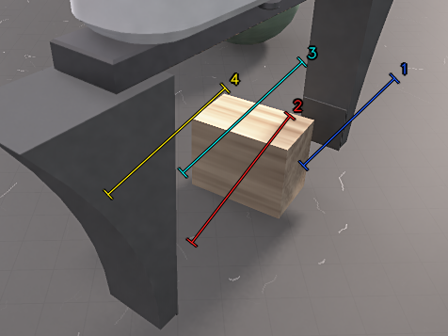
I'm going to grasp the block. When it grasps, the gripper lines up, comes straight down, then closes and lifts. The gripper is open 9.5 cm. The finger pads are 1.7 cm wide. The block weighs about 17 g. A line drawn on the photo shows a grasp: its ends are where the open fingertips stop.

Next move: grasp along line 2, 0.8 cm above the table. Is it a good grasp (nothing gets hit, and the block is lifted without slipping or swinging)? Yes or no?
Yes
